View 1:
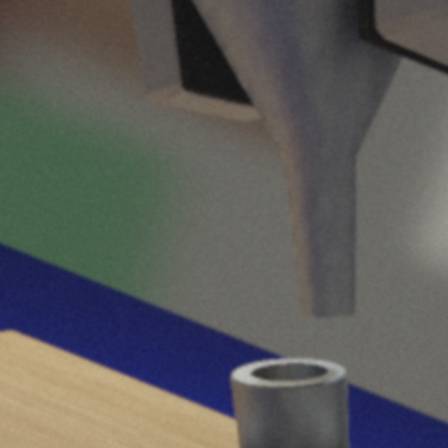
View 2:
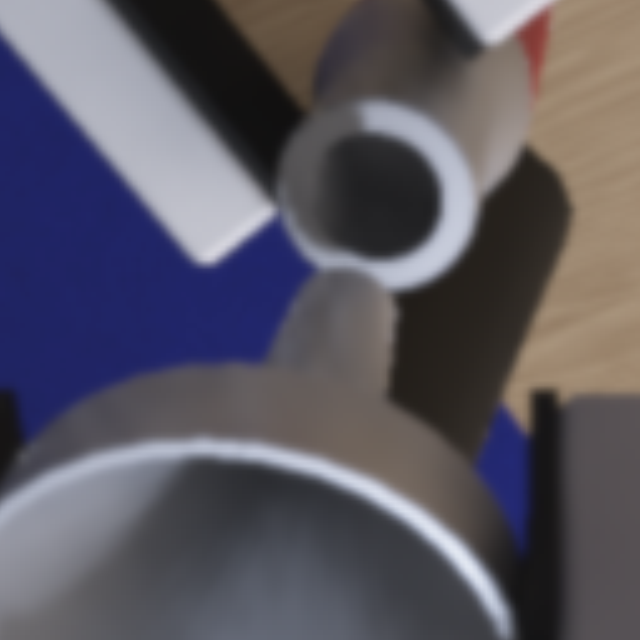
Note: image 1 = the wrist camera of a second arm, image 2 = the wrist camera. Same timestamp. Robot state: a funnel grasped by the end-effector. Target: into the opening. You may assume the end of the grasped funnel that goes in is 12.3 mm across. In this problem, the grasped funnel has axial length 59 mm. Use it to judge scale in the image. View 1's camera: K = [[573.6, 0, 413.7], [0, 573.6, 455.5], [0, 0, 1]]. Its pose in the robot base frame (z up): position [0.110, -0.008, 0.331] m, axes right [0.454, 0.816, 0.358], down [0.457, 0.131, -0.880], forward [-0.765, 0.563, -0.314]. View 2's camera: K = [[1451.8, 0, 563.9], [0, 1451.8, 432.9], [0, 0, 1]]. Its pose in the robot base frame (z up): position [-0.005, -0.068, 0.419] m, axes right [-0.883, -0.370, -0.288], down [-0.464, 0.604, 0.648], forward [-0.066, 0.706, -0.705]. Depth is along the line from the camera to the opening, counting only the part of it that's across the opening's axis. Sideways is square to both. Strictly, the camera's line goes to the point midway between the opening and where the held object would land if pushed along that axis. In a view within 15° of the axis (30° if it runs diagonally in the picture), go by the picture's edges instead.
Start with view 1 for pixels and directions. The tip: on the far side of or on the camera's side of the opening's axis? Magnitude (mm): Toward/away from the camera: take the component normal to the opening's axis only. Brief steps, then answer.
View 1: tip at [329, 314], opening at [289, 371]
View 2: tip at [345, 311], opening at [376, 198]
Let g be the gap along the axis, d the offset away from view 1's camera, and s the offset to the right in view 1
s ≈ 7.7 mm
In view 1 it looks 10.1 mm out along the axis: 0.97 g + 0.24 d - 0.01 s = 10.1
In view 2 it looks 2.0 mm across the axis (right is positive): 0.96 d - 0.28 s = 2.0
Solving: g = 9.4 mm, d = 4.3 mm
Answer: 4.3 mm to the far side
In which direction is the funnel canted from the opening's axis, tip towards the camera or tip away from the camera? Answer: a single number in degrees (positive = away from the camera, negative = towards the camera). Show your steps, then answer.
If it were straight, the funnel would be seen about 81° from end-on
It's seen about 84° from end-on
Its tail end leans 84 - 81 = 3° away from the camera, so its tip points towards the camera
Answer: -3
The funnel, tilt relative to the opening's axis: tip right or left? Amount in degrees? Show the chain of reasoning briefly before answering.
Tip at [329, 314]
30 mm back along its center line: [318, 130]
If it were straight, that would be at [321, 129]
The difference has a component of 2.0 px left
At about 6.09 px/mm, that's 2.0 / 6.09 = 0.3 mm
Its tail end leans asin(0.3 / 30) = 1° that way, so its tip points right
Answer: 1 degree right
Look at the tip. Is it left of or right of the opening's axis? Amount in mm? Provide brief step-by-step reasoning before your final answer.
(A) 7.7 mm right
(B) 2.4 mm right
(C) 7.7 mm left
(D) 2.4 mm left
Tip at [329, 314], opening at [289, 371]
Gap along the axis ≈ 9.5 mm
Pushed straight in, it lands at [331, 364]
Its miss has a component of 41.9 px right
Scale that way ≈ 5.43 px/mm
Offset = 41.9 / 5.43 = 7.7 mm
Answer: A
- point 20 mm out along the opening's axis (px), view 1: [281, 255]
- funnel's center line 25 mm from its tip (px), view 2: [309, 435]
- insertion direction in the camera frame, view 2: [0.04, -0.47, 0.88]
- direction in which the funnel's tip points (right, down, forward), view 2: [-0.01, -0.49, 0.87]
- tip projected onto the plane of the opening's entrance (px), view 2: [360, 275]
